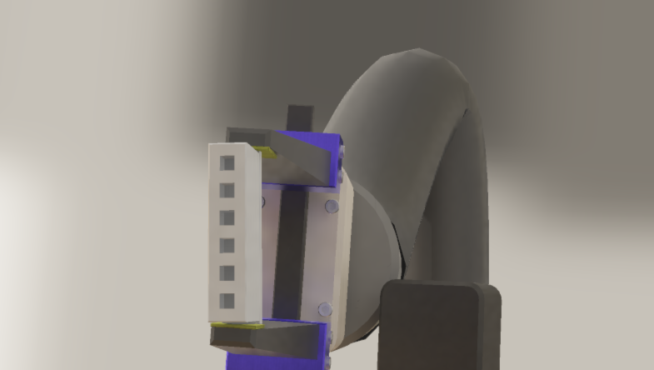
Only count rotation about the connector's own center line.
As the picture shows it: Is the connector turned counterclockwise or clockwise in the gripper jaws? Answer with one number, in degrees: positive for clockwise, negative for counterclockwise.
-4
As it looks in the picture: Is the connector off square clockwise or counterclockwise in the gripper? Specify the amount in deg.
4° counterclockwise
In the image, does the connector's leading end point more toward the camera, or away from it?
toward
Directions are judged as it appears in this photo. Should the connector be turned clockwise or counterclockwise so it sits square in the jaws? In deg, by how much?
4° clockwise
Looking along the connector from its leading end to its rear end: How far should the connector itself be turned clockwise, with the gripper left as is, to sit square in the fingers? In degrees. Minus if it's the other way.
4
